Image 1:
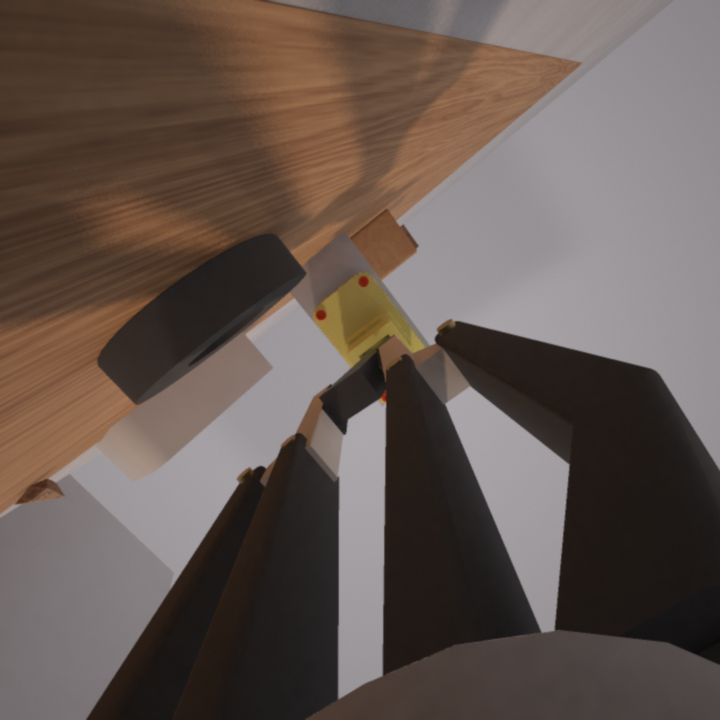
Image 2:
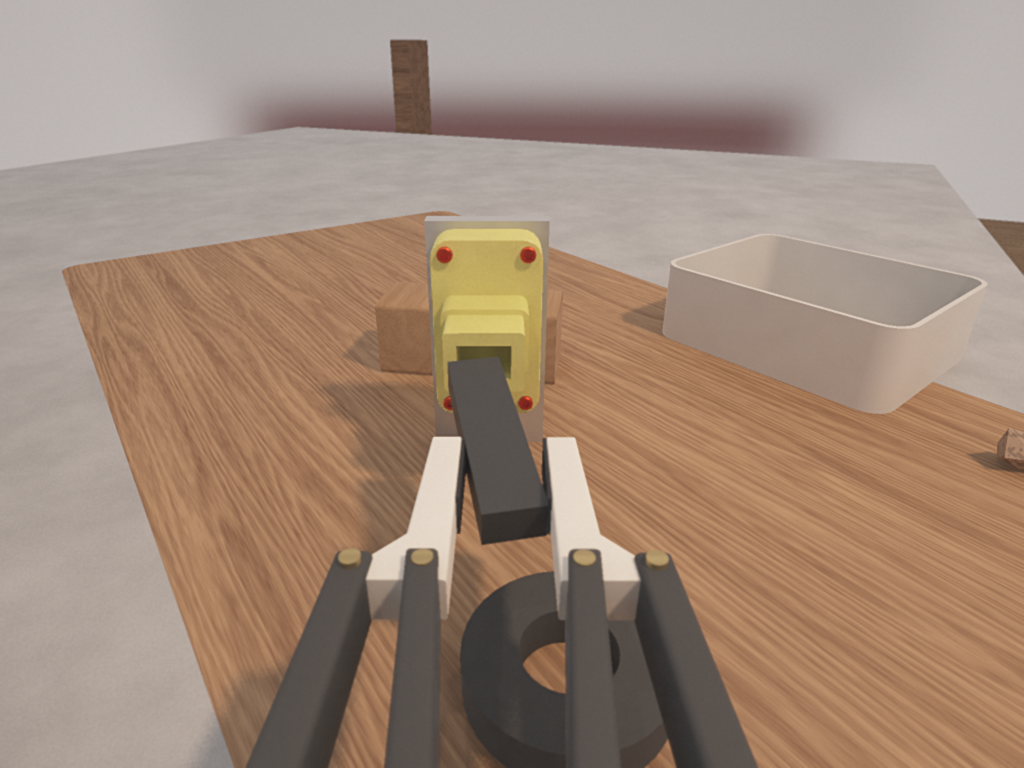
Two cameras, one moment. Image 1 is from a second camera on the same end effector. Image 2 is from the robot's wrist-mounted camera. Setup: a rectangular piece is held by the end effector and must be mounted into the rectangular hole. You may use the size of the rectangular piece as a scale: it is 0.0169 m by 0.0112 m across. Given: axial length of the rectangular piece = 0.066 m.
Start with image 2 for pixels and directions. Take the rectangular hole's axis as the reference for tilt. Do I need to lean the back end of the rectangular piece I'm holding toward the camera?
Yes.
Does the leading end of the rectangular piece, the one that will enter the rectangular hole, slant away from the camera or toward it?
toward
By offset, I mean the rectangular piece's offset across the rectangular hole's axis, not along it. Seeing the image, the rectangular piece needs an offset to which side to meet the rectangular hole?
The right
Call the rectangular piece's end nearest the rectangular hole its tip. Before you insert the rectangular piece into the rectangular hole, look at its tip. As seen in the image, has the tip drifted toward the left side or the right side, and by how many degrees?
The left side, 12 degrees
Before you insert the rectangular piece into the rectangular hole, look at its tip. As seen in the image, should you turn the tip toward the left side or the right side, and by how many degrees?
The right side, 12 degrees
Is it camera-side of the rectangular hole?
No.
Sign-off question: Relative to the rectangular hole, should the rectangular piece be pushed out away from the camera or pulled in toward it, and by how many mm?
In toward the camera, 0.7 mm
